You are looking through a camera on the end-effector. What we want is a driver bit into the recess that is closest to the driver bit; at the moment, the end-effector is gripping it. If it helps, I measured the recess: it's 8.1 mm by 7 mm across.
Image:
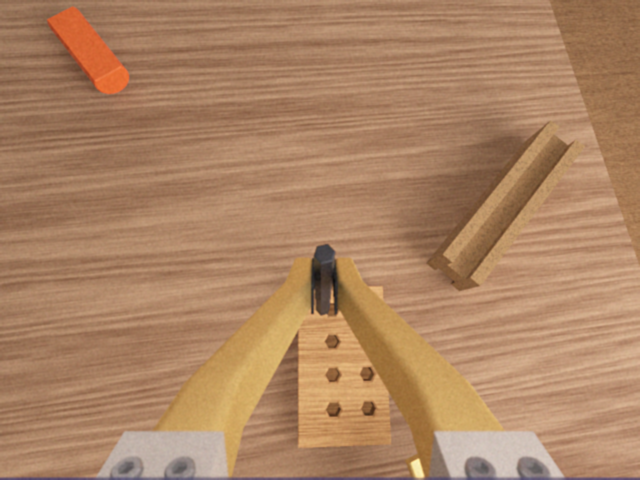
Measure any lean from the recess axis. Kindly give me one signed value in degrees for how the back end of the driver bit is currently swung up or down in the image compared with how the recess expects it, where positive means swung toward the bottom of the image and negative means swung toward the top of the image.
-10°
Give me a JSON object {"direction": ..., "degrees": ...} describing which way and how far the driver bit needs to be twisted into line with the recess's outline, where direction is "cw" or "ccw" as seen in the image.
{"direction": "cw", "degrees": 12}
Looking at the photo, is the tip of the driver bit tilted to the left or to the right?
To the right.
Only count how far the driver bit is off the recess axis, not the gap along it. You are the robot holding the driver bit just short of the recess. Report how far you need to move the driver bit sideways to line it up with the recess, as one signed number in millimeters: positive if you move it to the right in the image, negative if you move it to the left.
+5 mm
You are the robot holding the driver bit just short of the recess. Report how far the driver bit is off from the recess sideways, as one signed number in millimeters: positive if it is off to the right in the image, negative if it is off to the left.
-5 mm
